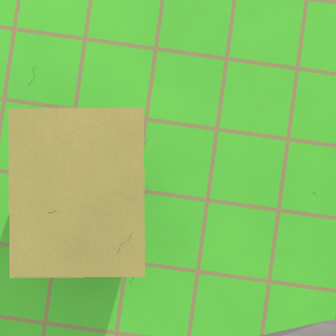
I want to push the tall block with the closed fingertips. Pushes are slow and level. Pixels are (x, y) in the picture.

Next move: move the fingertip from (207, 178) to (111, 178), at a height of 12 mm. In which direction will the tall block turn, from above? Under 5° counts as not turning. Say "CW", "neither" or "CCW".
CCW
